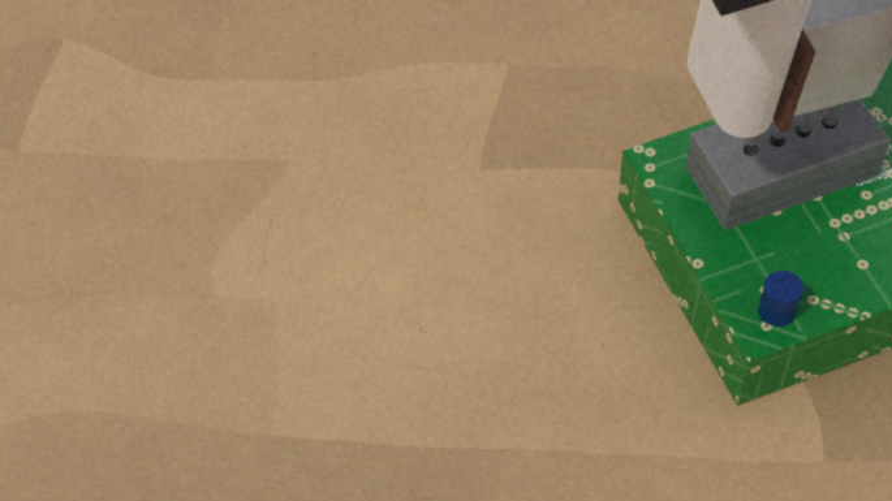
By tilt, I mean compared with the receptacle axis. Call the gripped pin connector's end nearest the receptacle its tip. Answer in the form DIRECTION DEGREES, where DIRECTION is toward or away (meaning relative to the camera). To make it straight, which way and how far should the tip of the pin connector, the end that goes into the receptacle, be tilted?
toward 2
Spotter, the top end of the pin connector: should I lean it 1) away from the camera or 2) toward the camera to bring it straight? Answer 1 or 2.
1
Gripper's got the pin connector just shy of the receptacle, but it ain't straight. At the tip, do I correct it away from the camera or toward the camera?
Toward
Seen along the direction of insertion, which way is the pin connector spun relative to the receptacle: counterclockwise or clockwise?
It's spun clockwise.
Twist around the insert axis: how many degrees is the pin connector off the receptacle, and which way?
2°, clockwise
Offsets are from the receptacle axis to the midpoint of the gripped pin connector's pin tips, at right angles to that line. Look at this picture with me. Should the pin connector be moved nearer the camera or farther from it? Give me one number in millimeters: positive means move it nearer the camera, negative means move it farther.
-1.8 mm
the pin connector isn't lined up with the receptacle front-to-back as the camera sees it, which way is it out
forward, toward the camera
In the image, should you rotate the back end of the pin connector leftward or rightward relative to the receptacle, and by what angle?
Leftward, 7°
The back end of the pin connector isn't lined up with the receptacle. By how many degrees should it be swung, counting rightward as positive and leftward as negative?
-7°
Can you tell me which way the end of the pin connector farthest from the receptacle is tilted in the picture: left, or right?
Right
